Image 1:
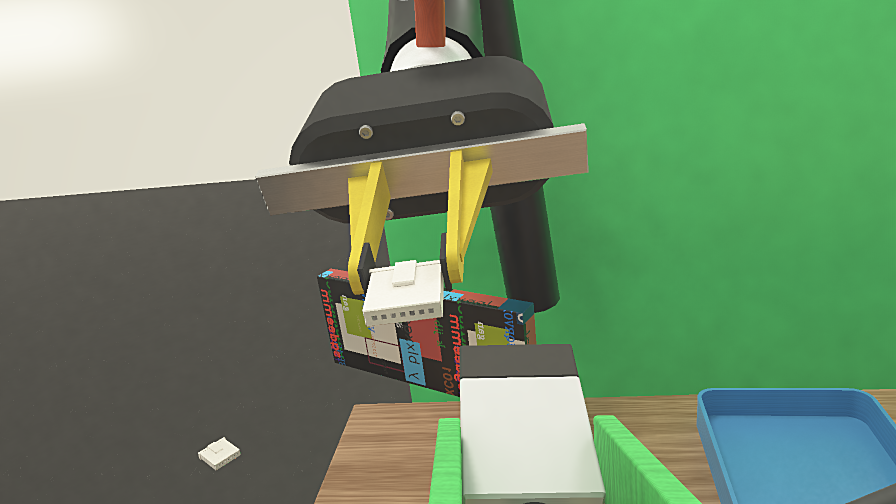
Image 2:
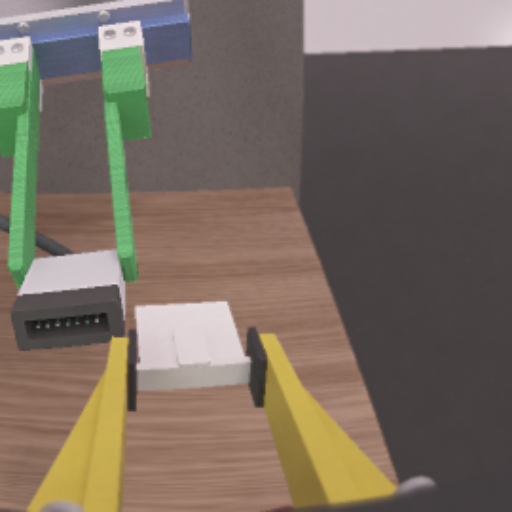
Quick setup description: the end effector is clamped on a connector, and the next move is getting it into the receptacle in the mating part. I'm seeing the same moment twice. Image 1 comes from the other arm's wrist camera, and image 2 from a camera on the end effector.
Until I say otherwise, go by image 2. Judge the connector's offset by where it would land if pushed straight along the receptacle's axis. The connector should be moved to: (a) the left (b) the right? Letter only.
a
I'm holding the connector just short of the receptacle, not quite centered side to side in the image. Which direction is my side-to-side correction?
Leftward.
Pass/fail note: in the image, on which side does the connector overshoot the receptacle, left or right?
Right
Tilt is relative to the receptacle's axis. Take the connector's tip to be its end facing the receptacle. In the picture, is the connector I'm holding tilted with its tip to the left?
Yes
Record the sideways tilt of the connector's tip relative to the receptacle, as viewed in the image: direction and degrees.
Left, 2.0°
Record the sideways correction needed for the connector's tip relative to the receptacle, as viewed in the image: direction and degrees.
Right, 2.0°
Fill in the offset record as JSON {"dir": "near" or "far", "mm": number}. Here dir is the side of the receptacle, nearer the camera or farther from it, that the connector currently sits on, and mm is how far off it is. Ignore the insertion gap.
{"dir": "near", "mm": 10.2}
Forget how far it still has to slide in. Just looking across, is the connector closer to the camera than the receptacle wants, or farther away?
closer
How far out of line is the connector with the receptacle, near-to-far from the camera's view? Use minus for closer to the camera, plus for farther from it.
-10.2 mm
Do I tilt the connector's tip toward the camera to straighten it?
No.
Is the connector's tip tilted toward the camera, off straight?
Yes.
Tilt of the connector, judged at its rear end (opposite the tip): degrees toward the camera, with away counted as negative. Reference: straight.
-9.5°
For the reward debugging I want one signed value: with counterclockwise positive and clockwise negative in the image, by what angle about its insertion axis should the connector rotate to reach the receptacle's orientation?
7.0°
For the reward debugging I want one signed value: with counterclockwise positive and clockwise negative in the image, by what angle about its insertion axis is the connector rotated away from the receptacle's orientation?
-7.0°
